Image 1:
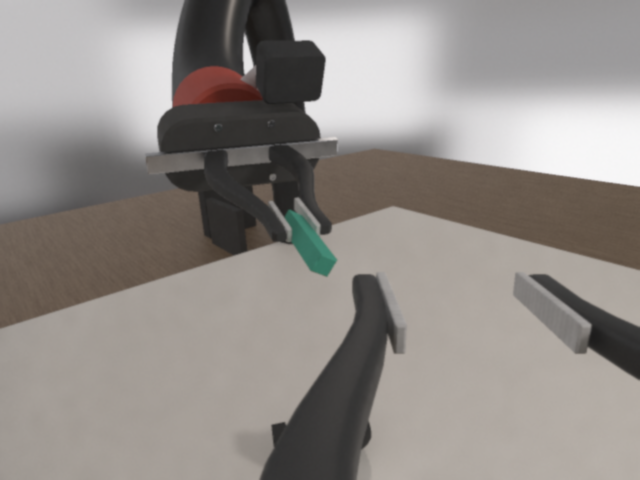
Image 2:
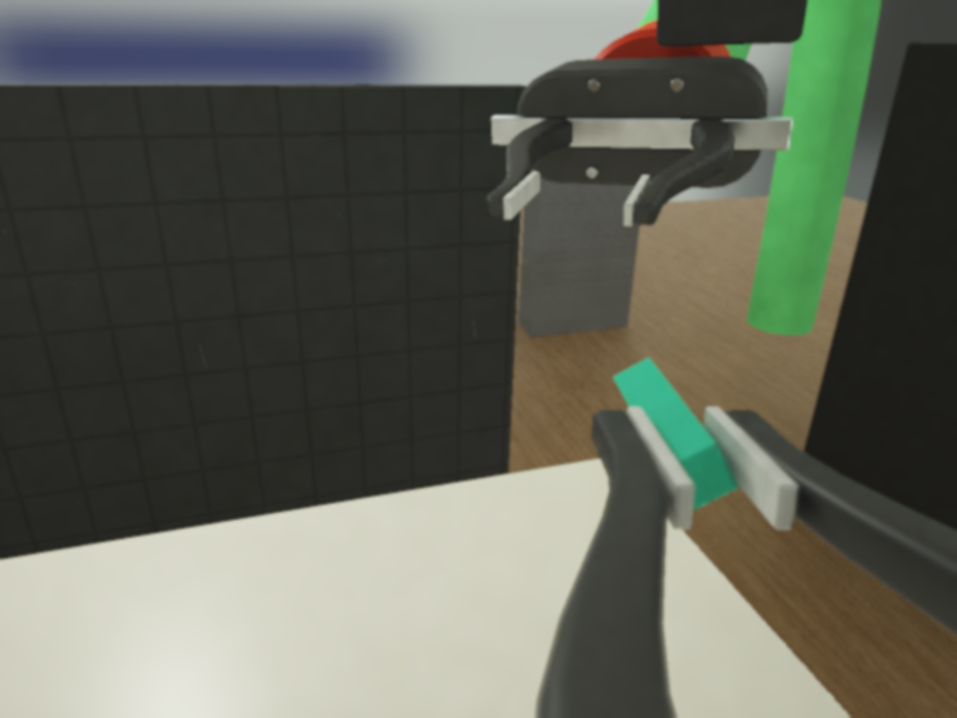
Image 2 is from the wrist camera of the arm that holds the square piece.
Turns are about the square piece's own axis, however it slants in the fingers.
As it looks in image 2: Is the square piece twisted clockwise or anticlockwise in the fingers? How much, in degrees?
Anticlockwise, 30.7°

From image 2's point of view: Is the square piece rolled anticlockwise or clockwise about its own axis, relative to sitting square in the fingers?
Anticlockwise
